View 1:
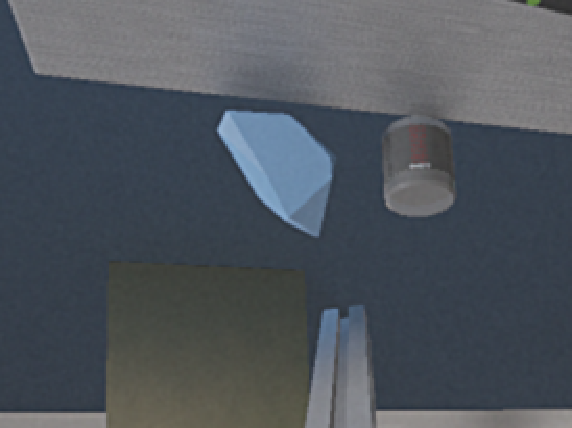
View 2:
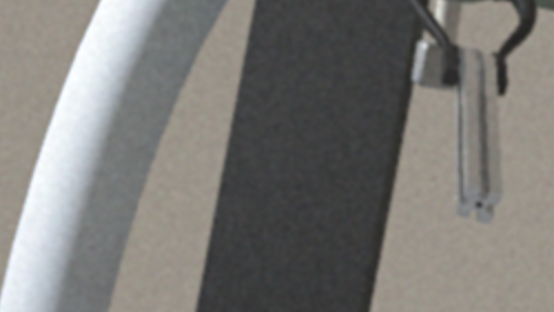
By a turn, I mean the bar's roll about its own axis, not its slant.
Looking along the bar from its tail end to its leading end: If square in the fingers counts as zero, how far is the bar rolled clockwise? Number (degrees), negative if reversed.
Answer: -6.5
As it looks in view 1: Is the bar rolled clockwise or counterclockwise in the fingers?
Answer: counterclockwise
